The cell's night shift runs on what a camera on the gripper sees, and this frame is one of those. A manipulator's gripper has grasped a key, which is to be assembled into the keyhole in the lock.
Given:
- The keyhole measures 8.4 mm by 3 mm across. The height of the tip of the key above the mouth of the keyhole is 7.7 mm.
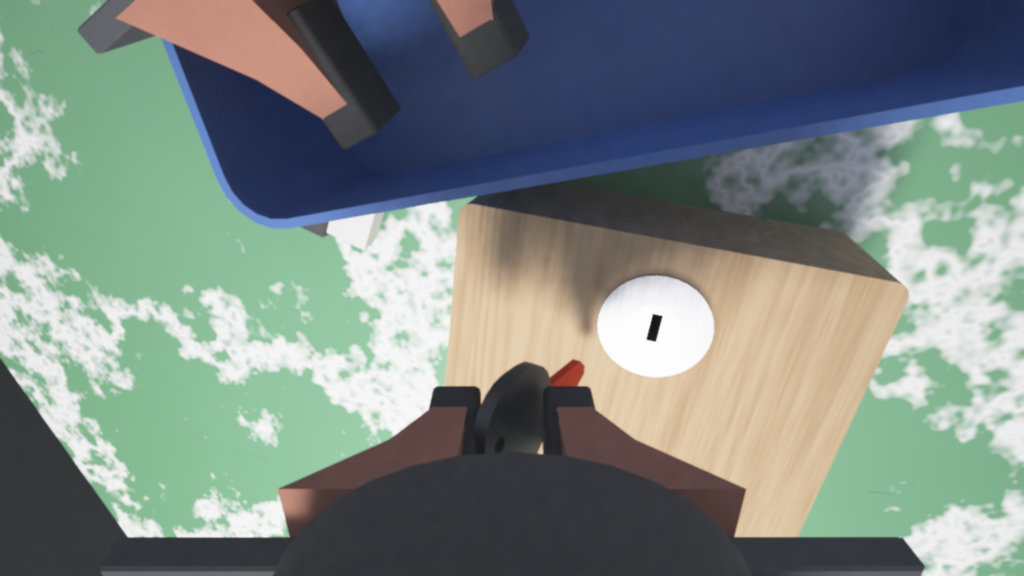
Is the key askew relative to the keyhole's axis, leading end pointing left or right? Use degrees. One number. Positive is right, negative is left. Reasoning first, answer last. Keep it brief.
Leading end at (580, 368)
30 mm back along its center line: (521, 419)
If it were straight, that would be at (564, 437)
The difference has a component of 45.4 px left
At about 4.46 px/mm, that's 45.4 / 4.46 = 10.2 mm
Its back end leans asin(10.2 / 30) = 20° that way, so its leading end points right
Final answer: +20

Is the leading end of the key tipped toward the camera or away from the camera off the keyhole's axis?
away

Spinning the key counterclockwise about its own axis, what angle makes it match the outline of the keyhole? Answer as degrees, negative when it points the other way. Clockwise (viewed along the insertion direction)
-7

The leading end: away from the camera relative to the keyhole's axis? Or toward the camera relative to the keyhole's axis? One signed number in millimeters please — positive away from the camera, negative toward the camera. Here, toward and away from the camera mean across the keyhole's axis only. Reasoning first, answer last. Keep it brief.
Leading end at (580, 368), keyhole at (654, 327)
Gap along the axis ≈ 7.7 mm
Pushed straight in, it lands at (584, 354)
Its miss has a component of 36.3 px away from the camera
Scale that way ≈ 3.21 px/mm
Offset = 36.3 / 3.21 = 11.3 mm
Final answer: +11.3

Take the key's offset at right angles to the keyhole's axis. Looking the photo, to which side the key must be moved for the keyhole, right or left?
Right

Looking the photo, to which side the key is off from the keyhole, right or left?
Left
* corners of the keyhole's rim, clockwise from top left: (652, 312), (663, 315), (656, 342), (645, 340)
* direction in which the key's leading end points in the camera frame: [0.55, -0.26, 0.79]
